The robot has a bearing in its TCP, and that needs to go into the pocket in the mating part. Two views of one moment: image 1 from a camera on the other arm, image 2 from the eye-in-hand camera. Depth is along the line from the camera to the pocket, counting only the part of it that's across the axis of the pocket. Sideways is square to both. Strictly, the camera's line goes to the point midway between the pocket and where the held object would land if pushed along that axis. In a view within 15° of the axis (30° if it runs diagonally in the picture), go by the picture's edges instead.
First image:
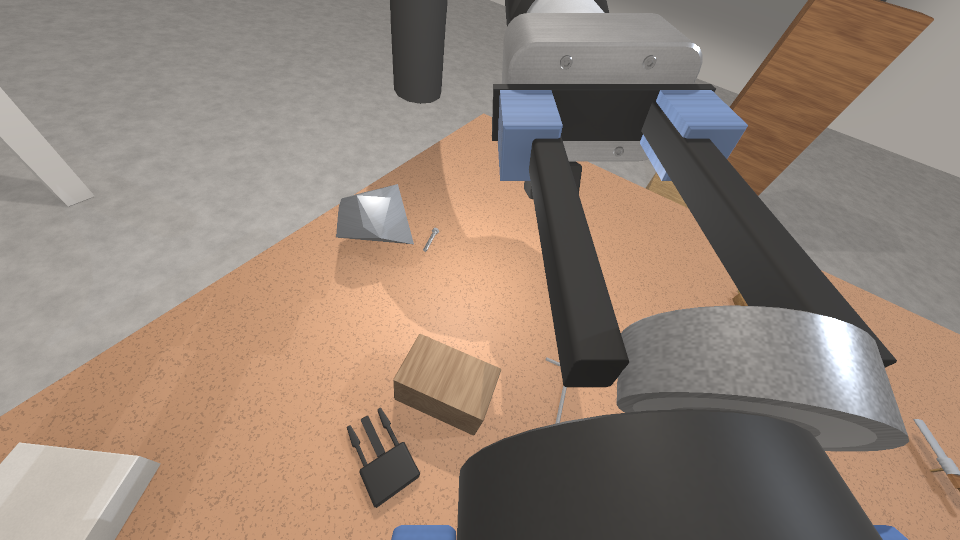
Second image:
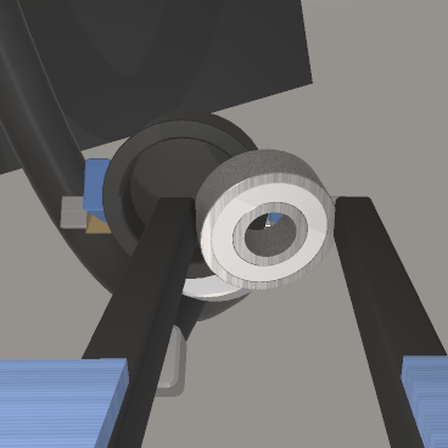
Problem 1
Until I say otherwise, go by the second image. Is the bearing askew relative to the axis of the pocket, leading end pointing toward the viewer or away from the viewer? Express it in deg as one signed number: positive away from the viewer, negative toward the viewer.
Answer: -12
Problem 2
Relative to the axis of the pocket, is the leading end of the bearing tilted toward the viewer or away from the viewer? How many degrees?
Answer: toward, 12°
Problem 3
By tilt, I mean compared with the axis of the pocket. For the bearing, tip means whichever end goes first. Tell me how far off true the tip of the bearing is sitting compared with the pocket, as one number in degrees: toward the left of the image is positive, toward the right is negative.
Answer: 16°
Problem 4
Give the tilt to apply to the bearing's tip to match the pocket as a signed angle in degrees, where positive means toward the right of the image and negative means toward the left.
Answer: +16°
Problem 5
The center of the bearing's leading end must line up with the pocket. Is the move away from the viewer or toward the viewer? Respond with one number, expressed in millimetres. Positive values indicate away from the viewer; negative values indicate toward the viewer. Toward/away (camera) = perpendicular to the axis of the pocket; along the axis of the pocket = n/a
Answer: 7.0
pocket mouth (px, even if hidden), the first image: [619, 473]
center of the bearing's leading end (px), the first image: [735, 423]
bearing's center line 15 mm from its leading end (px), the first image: [726, 350]
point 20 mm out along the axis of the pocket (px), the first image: [593, 370]
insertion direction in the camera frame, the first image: [0.00, 0.71, -0.70]
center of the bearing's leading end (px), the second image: [259, 209]
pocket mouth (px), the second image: [185, 203]
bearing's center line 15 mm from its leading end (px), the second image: [270, 234]
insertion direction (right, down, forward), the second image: [-0.02, -0.32, 0.95]
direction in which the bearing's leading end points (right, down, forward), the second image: [-0.24, -0.55, 0.80]
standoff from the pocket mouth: 8.8 mm
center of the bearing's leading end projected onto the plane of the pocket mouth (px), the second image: [260, 201]
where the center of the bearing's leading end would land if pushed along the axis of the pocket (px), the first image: [761, 474]
